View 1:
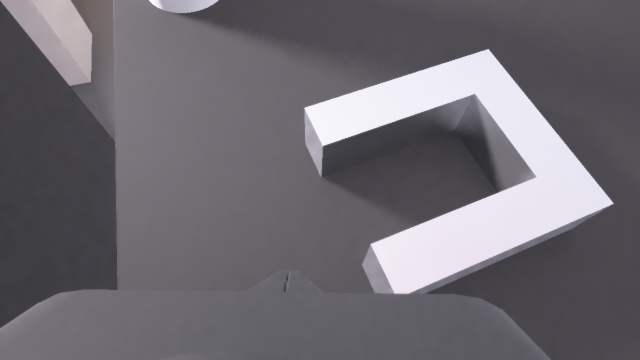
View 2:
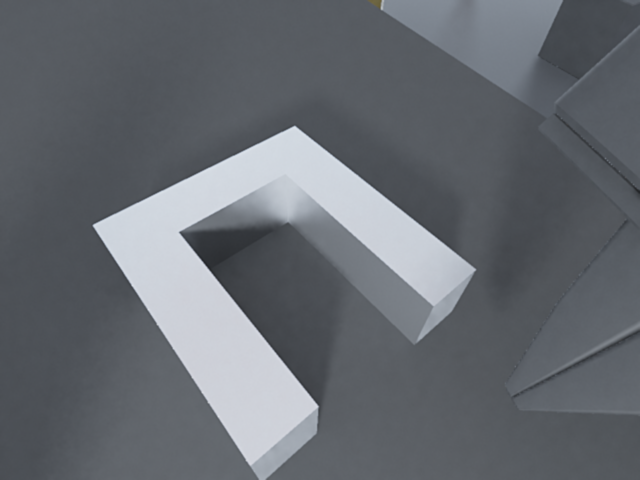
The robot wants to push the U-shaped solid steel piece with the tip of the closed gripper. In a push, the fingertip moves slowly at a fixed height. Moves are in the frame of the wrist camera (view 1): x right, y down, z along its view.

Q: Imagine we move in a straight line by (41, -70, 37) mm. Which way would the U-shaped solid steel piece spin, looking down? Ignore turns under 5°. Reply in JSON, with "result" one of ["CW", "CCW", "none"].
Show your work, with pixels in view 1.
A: The push goes from (288, 276) to (376, 117).
In view 1, it goes mostly up.
The center of mass is at (454, 164). Projected to the push's height, it's at (460, 154).
The push's line passes left of the center of mass.
Pushing up, left of the center of mass, turns it clockwise.
Answer: {"result": "CW"}
